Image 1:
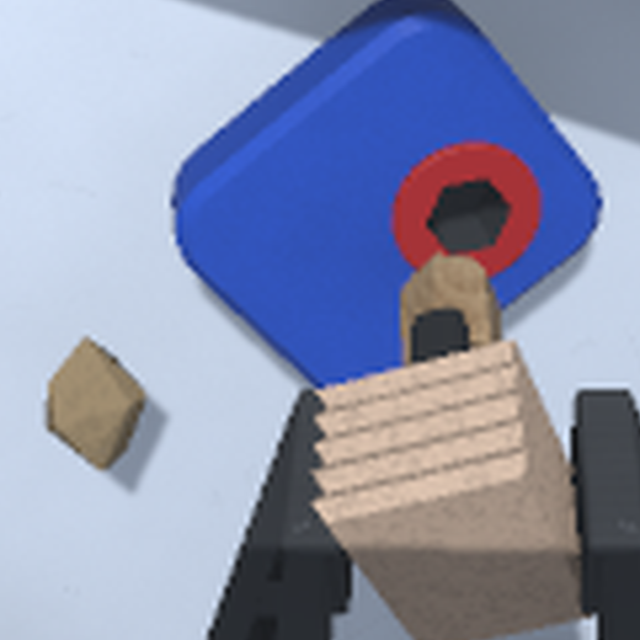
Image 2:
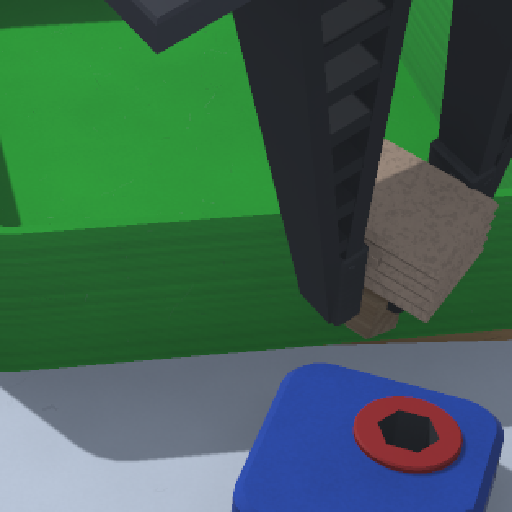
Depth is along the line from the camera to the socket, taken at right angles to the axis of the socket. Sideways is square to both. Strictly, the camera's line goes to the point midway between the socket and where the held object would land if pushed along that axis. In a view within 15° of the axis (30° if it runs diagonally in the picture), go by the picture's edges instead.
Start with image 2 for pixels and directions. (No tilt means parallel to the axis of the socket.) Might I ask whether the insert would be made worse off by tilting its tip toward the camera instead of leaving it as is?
No
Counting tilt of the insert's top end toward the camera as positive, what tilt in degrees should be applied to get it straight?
-18°
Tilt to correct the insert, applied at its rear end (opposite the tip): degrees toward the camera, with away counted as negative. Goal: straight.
-18°
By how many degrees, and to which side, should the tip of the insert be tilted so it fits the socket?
3° to the right
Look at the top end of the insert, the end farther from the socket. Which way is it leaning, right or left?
Right
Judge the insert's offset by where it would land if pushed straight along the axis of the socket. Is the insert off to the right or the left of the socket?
It's off to the left.
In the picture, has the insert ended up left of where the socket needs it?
Yes
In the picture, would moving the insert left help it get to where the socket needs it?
No
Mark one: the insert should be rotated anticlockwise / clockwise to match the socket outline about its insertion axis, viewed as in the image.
anticlockwise
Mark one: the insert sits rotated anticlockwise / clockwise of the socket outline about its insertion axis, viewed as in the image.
clockwise
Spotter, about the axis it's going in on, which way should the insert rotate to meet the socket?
Counterclockwise
